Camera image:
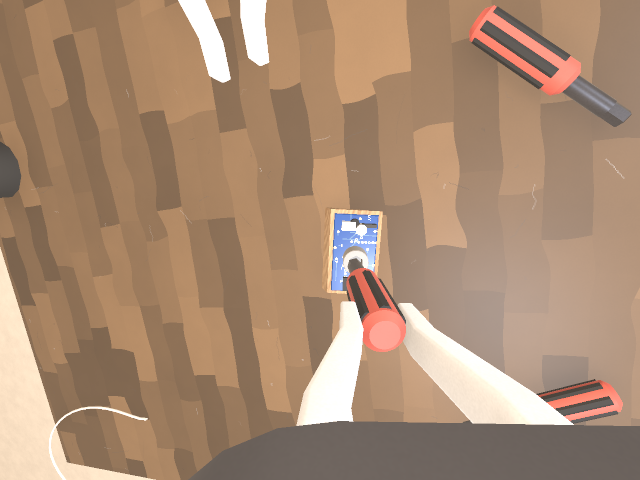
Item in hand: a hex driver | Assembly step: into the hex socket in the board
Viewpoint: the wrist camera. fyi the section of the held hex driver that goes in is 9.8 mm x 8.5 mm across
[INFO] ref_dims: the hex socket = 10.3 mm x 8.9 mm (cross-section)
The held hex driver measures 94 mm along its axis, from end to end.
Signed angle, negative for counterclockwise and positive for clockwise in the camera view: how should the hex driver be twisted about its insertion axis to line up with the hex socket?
-12°
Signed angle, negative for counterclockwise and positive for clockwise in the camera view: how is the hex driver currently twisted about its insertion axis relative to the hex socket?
12°
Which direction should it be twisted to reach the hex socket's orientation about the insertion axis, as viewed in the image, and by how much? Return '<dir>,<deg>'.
counterclockwise,12
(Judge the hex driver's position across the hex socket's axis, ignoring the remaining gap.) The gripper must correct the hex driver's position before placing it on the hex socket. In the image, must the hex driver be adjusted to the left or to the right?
To the right
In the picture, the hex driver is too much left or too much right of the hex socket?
Too much left
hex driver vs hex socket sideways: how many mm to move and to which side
1.3 mm, right
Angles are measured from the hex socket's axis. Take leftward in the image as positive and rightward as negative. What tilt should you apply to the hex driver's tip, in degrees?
-4°
